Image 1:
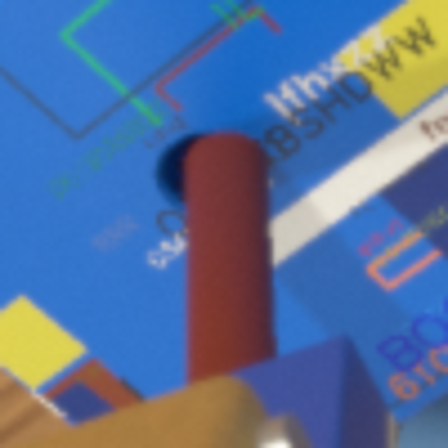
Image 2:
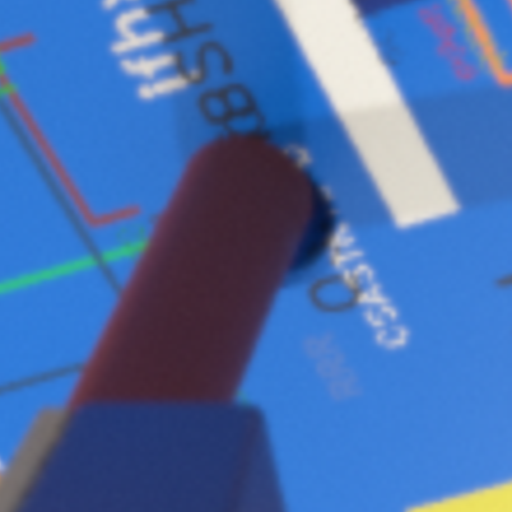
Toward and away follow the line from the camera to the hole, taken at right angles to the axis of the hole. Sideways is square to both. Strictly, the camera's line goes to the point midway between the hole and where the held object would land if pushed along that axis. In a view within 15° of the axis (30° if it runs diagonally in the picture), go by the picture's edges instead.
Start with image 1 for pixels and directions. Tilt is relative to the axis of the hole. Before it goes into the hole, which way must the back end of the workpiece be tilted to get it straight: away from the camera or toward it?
The back end must be tilted 2° toward the camera.
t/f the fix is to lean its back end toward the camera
true
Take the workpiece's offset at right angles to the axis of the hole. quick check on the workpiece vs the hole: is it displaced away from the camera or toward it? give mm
toward the camera, 1.2 mm
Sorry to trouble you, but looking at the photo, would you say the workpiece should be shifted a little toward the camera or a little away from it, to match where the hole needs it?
away
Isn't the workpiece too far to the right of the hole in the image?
Yes
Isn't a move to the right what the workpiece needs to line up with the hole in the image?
No
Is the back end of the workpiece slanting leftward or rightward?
It slants rightward.
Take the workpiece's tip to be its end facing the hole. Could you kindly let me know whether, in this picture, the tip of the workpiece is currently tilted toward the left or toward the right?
The tip is tilted toward the left.
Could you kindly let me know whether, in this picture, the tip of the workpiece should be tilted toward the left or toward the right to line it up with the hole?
The tip should be tilted toward the right.
